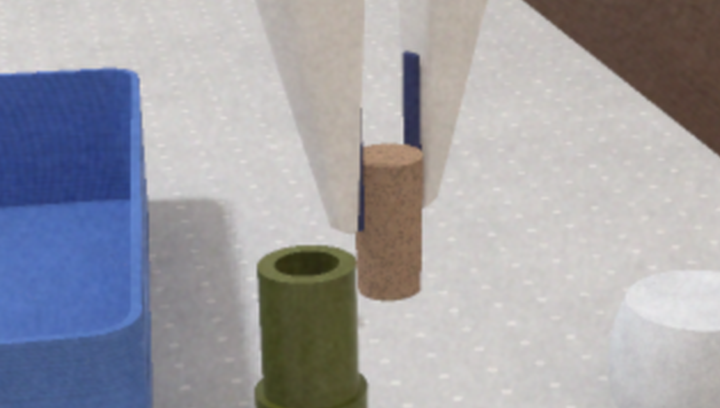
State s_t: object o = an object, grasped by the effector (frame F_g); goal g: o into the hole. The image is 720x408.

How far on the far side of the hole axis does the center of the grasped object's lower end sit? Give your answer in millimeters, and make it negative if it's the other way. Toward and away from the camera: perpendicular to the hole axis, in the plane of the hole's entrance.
-25
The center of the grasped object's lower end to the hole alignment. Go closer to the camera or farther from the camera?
Farther
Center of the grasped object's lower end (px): [389, 288]
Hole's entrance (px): [306, 263]
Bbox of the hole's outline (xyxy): [273, 251, 339, 276]
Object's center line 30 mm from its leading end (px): [387, 163]
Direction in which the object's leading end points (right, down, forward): [-0.01, 0.95, 0.31]
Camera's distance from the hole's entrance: 40.9 cm
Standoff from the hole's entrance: 3 mm
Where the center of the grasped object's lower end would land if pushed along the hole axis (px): [390, 302]
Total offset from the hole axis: 31 mm
